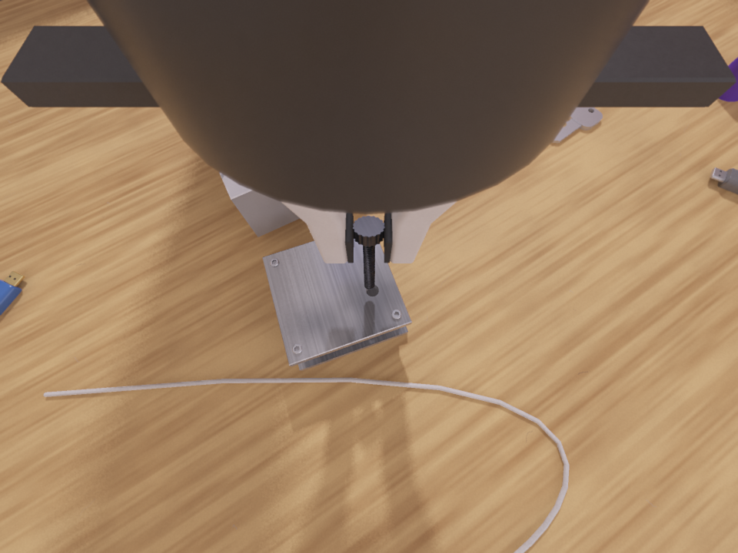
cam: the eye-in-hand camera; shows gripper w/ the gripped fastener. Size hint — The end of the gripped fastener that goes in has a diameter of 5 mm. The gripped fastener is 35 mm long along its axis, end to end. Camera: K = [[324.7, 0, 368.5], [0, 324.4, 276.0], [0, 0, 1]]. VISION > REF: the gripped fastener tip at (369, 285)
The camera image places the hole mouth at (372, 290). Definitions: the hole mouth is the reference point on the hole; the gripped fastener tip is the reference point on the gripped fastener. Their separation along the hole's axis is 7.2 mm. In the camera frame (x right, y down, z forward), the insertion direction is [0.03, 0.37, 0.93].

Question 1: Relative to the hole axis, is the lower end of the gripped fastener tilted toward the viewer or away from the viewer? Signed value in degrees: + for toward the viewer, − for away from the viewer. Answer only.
19
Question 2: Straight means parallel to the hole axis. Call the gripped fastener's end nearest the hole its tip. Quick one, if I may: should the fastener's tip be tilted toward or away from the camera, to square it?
Away
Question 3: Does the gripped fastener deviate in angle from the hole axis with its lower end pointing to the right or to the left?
Left
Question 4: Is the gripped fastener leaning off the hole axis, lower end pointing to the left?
Yes
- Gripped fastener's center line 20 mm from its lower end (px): (369, 254)
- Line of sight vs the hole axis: 19°
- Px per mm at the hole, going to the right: 2.1
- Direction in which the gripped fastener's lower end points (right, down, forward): [0.01, 0.65, 0.76]
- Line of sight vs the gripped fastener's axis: 39°
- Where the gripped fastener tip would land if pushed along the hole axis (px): (369, 290)
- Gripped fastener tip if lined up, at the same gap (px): (372, 285)
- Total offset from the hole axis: 1.2 mm
